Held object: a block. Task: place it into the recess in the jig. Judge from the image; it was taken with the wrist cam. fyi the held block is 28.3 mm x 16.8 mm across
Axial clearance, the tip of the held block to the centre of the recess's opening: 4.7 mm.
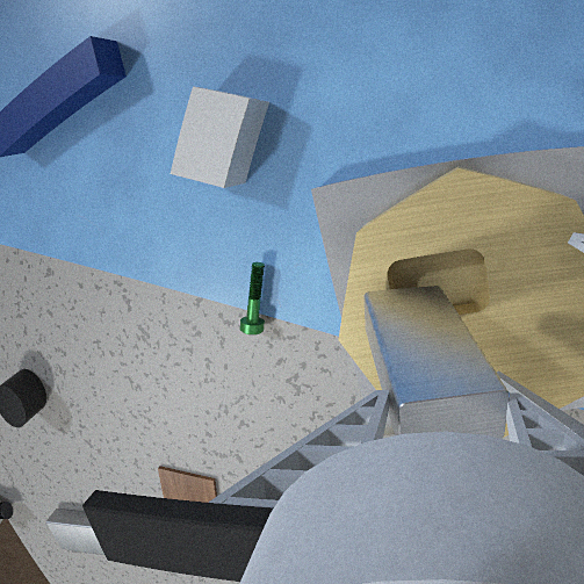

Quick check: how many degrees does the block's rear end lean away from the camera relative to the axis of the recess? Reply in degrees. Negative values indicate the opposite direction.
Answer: 5
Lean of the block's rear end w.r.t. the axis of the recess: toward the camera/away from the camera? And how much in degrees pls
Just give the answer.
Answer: Away, 5°
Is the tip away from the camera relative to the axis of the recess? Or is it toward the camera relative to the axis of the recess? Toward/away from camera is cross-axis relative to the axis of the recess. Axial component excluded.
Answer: Away
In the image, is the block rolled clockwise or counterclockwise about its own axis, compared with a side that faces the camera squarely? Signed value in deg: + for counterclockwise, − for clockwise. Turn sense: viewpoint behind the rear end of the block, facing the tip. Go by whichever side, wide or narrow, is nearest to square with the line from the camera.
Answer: -21
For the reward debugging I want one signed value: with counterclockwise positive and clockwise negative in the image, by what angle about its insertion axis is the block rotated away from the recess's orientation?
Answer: -10°
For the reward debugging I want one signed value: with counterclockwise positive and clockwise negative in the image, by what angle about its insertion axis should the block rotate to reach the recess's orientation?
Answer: 10°
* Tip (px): [403, 309]
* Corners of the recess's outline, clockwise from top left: [384, 262], [483, 246], [491, 310], [397, 324]
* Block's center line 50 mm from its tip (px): [437, 385]
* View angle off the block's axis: 27°
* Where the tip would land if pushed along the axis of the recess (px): [404, 305]
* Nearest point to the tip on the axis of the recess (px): [438, 289]
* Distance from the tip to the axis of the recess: 14.8 mm
